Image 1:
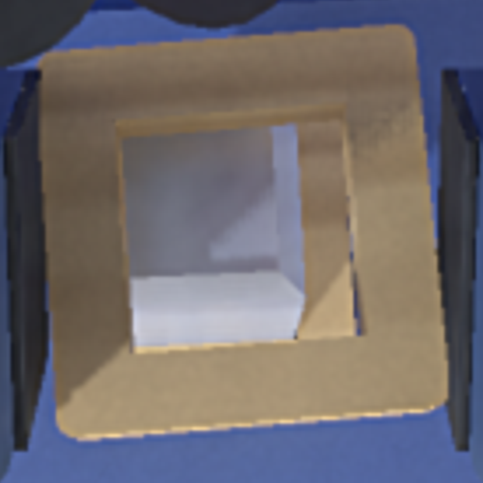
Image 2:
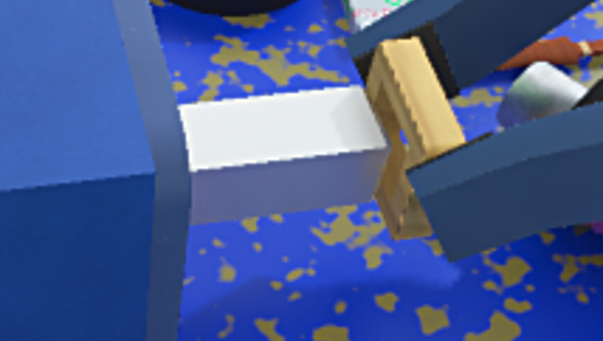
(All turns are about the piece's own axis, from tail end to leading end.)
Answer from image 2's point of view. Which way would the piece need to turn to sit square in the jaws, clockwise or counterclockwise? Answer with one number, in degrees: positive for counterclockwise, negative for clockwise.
5
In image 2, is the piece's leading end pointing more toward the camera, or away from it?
Toward
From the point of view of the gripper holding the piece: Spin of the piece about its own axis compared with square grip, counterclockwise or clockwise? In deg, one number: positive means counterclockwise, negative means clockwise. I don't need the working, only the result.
5
